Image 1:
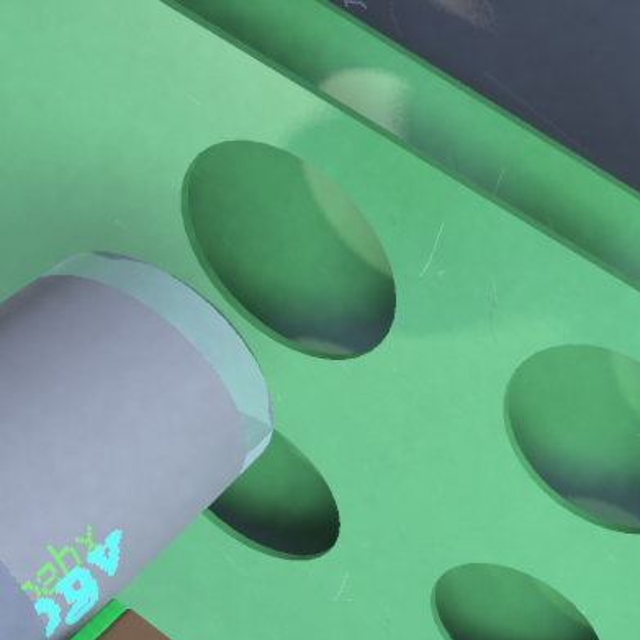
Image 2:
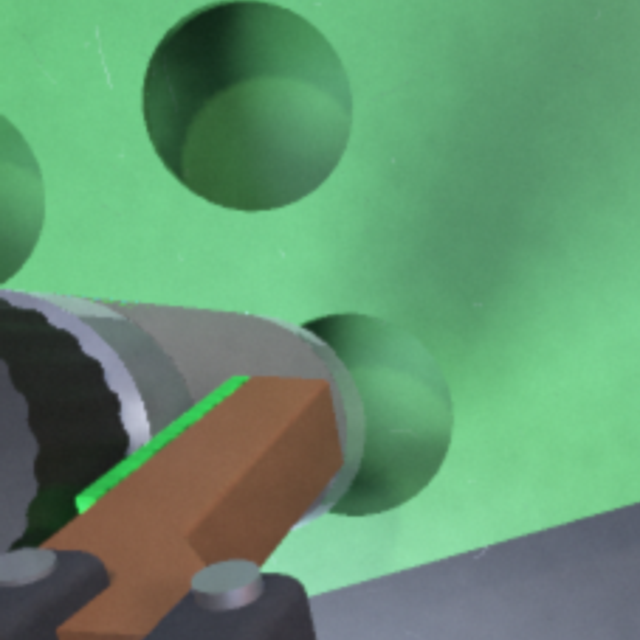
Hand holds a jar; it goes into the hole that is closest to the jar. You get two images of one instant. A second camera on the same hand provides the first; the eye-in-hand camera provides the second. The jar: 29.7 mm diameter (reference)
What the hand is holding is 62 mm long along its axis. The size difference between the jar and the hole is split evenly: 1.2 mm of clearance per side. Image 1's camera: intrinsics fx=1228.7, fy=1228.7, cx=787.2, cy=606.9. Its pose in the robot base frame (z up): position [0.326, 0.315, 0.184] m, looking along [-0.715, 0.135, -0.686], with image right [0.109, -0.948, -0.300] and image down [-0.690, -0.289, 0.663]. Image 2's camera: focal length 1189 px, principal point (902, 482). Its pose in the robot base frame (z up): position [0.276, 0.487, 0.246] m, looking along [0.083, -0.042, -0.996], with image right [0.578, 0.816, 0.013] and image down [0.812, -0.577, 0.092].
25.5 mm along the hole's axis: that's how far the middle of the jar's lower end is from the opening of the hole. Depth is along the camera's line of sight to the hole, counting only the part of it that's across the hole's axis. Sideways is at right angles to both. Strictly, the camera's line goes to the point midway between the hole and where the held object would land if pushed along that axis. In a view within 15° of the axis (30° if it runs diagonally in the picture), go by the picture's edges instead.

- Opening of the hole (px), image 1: (288, 256)
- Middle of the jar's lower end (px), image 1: (172, 357)
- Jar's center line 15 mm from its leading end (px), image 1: (86, 427)
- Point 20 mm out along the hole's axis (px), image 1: (195, 332)
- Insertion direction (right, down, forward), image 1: [0.30, -0.66, 0.69]
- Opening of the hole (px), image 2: (350, 415)
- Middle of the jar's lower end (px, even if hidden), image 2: (261, 425)
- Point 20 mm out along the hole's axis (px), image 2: (286, 420)
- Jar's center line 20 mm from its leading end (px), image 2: (173, 431)
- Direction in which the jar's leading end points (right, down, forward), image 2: [-0.01, -0.09, 1.00]
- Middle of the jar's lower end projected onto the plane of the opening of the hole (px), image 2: (347, 418)
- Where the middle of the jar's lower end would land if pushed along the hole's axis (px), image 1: (293, 258)
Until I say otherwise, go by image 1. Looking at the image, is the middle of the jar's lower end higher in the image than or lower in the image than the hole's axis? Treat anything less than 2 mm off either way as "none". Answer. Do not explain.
none
